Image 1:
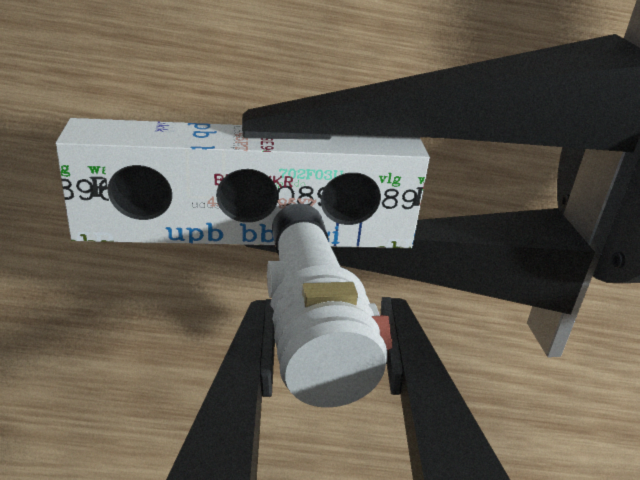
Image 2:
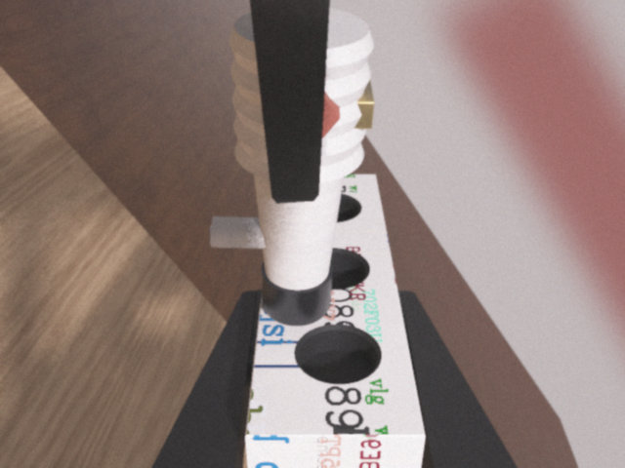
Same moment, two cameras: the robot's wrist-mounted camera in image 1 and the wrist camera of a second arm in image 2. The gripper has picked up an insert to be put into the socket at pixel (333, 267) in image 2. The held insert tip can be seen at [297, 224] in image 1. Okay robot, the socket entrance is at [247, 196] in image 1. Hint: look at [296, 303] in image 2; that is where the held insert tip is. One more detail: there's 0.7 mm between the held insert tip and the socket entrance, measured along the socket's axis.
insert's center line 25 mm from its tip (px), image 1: [310, 276]
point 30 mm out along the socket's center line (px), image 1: [246, 260]
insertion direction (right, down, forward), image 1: [-0.08, -0.56, 0.83]
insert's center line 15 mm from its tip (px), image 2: [297, 247]
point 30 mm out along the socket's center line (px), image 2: [336, 148]
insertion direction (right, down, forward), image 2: [0.00, 0.85, 0.53]
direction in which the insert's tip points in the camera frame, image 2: [-0.03, 0.80, 0.59]
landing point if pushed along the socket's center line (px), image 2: [296, 305]
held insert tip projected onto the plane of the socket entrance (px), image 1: [297, 223]
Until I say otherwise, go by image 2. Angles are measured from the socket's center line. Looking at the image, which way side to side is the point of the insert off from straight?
Left
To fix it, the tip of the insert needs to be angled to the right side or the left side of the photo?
It needs to be angled to the right side.
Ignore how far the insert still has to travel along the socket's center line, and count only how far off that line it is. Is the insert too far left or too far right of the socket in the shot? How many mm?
Left, 8.2 mm
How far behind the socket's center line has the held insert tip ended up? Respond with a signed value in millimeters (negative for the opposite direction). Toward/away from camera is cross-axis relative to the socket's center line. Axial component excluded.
-14.1
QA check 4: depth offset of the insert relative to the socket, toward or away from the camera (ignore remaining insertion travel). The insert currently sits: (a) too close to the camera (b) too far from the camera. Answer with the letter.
a
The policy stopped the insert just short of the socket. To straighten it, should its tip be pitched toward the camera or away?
Its tip should be pitched toward the camera.
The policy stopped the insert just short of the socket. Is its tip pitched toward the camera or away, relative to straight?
Its tip is pitched away from the camera.
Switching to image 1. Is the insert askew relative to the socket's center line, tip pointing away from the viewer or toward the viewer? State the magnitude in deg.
1 degree away
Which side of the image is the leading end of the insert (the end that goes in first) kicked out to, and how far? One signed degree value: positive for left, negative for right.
5°
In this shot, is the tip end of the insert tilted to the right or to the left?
It's tilted to the left.
